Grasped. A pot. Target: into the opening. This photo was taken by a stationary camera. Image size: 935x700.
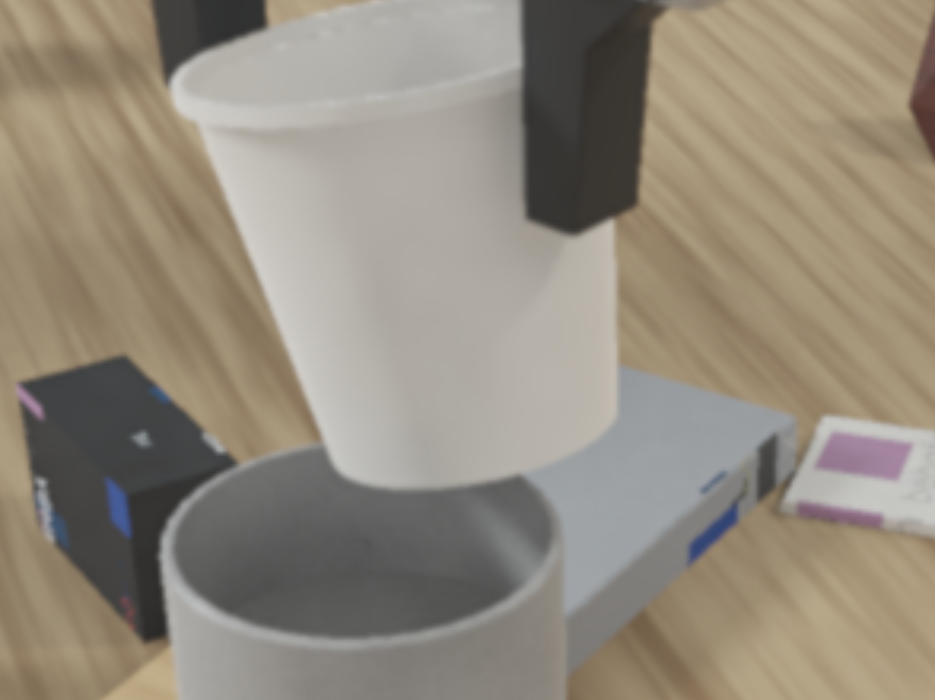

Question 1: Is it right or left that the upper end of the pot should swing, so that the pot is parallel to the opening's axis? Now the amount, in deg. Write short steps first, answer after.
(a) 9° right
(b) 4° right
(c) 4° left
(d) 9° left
Bottom at (475, 430)
30 mm back along its center line: (423, 176)
If it were straight, that would be at (465, 187)
The difference has a component of 41.2 px left
At about 9.21 px/mm, that's 41.2 / 9.21 = 4.5 mm
Its upper end leans asin(4.5 / 30) = 9° that way, so its bottom points right
Final answer: a
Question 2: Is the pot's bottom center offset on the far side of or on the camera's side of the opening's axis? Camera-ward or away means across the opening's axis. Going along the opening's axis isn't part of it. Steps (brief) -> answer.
Bottom at (475, 430), opening at (363, 535)
Gap along the axis ≈ 4.8 mm
Pushed straight in, it lands at (476, 467)
Its miss has a component of 63.6 px away from the camera
Scale that way ≈ 4.48 px/mm
Offset = 63.6 / 4.48 = 14.2 mm
Final answer: far side
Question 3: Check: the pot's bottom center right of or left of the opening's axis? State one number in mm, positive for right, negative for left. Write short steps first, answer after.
Bottom at (475, 430), opening at (363, 535)
Gap along the axis ≈ 4.8 mm
Pushed straight in, it lands at (476, 467)
Its miss has a component of 115.8 px right
Scale that way ≈ 8.84 px/mm
Offset = 115.8 / 8.84 = 13.1 mm
Final answer: 13.1
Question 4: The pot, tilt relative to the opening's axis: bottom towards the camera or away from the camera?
towards
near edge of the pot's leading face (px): (477, 483)
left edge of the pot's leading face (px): (332, 456)
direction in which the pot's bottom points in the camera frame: [0.14, 0.87, 0.47]
